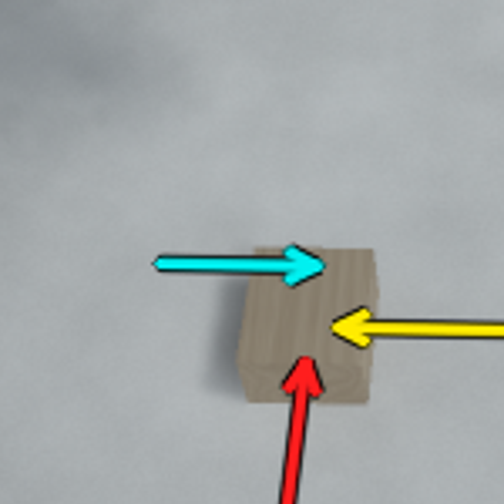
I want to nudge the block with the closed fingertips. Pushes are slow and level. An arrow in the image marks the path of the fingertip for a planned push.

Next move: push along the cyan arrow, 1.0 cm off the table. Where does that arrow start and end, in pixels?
From (160, 263) to (316, 266)

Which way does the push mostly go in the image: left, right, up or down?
right

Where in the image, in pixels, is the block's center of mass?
(310, 325)

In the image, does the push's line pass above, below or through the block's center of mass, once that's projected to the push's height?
Above it

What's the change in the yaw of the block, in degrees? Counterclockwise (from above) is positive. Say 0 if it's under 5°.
-45
